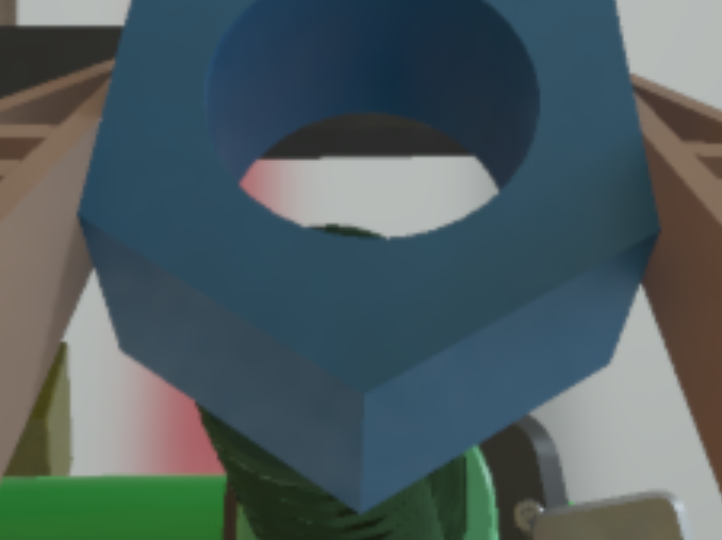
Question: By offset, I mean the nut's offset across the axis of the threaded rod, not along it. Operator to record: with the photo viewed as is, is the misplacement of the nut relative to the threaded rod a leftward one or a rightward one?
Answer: Rightward

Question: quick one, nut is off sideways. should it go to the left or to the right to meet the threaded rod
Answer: to the left

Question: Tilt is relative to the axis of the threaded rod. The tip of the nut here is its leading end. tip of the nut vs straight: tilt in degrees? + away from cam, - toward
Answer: +2°

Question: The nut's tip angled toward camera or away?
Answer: away

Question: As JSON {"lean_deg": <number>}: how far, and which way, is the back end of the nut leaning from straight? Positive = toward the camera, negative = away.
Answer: {"lean_deg": 2}

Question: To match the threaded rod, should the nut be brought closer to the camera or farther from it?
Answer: Closer

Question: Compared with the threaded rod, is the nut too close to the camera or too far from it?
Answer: Too far

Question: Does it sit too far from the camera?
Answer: Yes.

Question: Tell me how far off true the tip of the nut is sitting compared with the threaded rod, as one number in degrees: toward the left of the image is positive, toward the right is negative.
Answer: 6°

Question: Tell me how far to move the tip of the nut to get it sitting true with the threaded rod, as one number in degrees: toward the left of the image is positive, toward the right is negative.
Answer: -6°

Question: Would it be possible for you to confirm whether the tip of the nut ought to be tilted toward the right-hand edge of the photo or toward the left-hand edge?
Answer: It ought to be tilted toward the right-hand edge.
